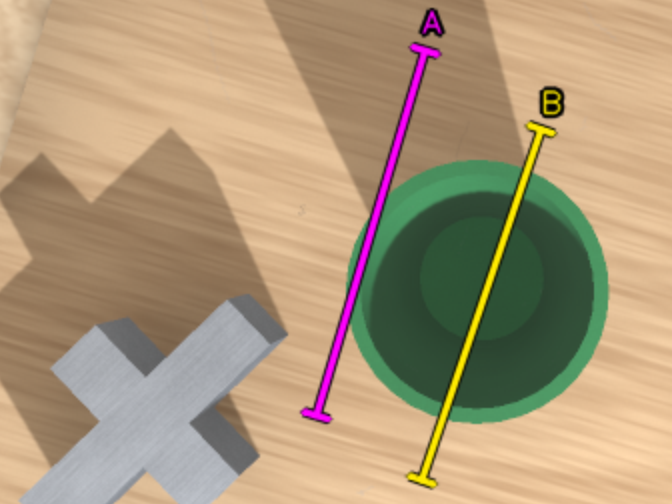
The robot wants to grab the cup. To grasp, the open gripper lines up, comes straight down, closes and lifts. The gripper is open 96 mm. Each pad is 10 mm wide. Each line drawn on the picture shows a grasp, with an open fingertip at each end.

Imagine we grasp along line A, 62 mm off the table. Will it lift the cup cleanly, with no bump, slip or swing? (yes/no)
no
